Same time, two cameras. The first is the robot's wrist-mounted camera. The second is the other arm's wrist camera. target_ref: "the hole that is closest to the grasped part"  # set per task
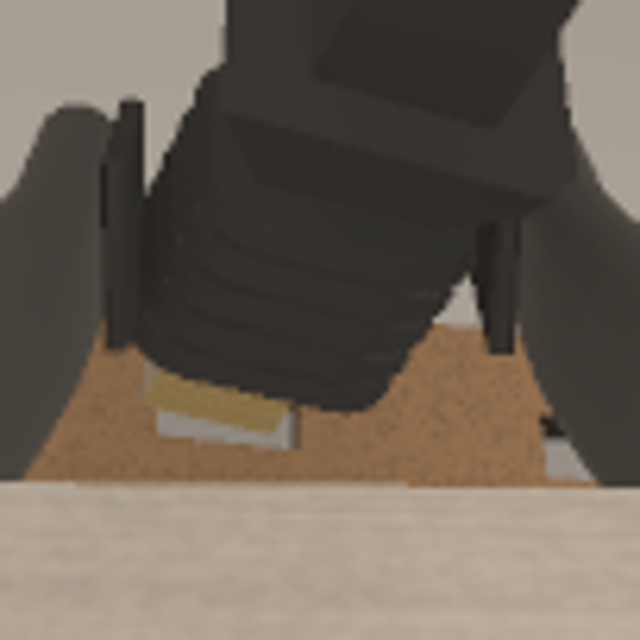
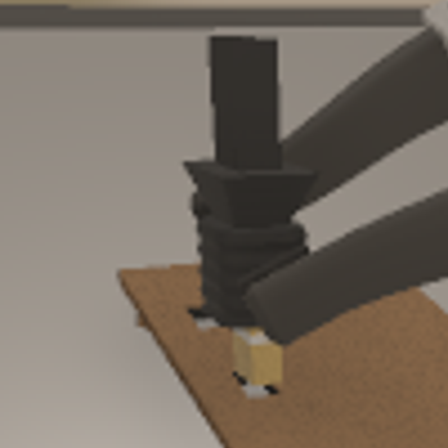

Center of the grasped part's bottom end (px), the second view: [258, 377]

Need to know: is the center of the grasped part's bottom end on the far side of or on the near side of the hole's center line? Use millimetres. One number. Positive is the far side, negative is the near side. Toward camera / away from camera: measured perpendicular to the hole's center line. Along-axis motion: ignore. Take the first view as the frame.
0
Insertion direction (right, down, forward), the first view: [-0.21, 0.71, 0.67]
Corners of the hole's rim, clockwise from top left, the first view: [161, 372], [298, 387], [297, 449], [156, 434]
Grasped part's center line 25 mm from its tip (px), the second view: [253, 267]
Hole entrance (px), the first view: [228, 410]
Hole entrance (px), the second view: [255, 382]
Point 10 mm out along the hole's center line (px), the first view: [245, 345]
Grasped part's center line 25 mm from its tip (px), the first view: [303, 229]

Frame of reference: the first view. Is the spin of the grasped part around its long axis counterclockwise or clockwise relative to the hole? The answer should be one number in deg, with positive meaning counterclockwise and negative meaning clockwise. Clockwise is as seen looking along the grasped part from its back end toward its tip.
0.1
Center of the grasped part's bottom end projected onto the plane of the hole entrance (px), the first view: [203, 407]

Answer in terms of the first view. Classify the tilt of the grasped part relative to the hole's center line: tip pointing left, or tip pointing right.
Left

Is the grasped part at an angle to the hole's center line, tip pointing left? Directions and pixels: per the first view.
Yes

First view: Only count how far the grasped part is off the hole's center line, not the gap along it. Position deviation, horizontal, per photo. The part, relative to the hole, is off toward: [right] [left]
Left
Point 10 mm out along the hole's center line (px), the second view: [254, 343]
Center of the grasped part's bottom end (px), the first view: [207, 391]
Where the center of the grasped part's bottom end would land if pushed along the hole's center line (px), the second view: [258, 387]
